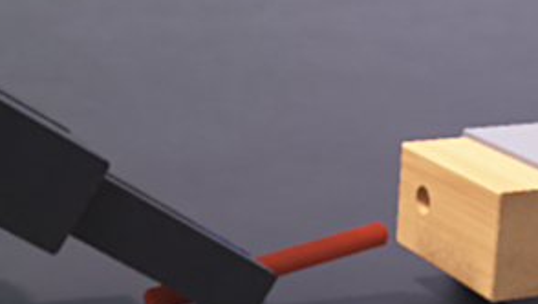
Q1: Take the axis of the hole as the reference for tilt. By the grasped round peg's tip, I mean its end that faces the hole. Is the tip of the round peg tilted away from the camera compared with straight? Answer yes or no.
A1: no
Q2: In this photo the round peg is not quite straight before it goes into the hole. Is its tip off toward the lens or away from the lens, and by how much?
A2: Toward the lens, 4°
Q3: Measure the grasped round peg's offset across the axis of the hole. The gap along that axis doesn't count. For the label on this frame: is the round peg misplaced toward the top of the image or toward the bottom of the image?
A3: Bottom
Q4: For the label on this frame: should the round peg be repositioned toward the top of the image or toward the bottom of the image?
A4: Top
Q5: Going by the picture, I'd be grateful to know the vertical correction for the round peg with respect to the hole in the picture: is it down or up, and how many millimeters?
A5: Up, 7 mm
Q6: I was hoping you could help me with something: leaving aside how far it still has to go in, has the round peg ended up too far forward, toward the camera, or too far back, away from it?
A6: back
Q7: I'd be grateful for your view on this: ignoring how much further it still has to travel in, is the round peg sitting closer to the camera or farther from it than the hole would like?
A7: farther
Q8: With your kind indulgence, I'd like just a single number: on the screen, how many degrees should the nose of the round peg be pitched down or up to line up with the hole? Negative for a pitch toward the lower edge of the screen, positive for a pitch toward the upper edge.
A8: -10°
